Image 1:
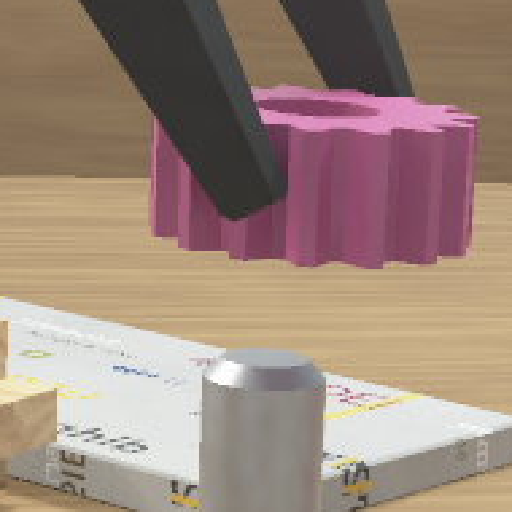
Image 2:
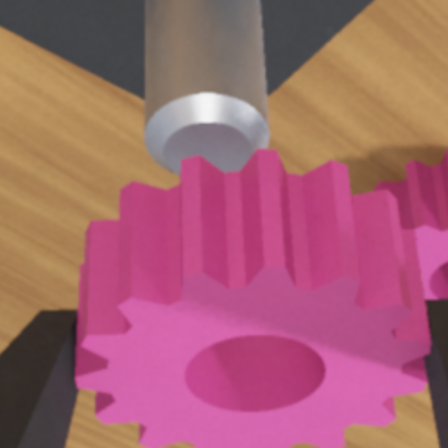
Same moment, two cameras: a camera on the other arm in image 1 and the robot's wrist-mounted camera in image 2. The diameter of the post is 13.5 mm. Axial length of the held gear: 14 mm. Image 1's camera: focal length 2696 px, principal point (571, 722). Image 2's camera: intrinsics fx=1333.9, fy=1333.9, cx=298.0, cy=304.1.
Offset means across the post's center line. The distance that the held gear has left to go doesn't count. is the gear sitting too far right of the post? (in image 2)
yes
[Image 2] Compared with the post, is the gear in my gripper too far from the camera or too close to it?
It's too far from the camera.
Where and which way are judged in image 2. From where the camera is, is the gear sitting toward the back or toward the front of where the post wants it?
back
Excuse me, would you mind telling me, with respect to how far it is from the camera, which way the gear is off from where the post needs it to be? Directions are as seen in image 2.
Too far from the camera
